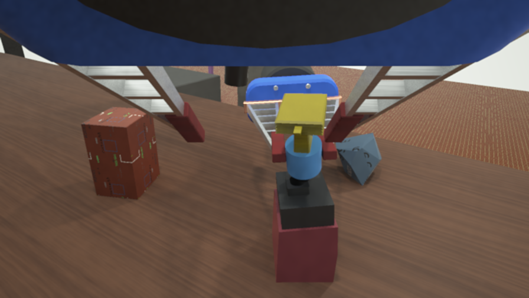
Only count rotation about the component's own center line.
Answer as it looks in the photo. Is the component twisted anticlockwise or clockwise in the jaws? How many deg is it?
Clockwise, 13°
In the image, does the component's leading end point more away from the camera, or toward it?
Away
